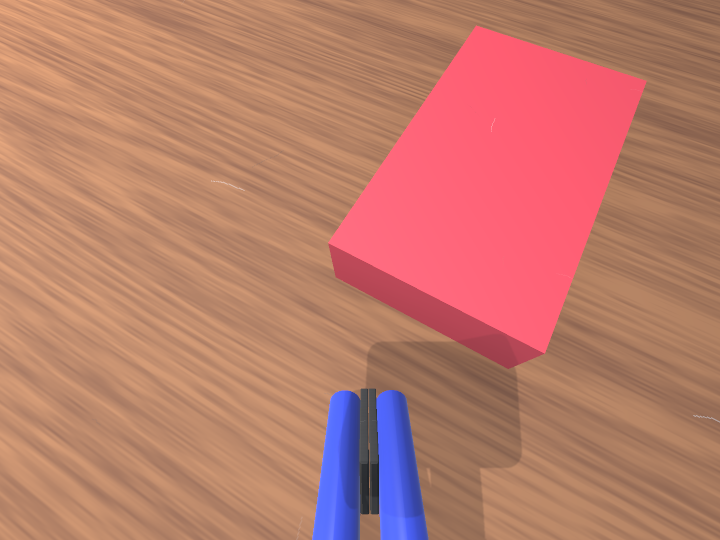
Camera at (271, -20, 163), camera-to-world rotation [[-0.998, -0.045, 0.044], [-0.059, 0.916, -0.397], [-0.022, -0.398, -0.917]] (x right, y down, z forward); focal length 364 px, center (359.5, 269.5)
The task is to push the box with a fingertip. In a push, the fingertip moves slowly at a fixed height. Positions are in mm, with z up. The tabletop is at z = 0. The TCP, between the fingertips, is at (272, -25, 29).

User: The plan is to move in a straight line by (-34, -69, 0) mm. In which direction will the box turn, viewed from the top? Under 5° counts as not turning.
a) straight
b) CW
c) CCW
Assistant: a

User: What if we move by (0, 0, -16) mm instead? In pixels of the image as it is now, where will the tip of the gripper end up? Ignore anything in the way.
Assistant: (368, 412)
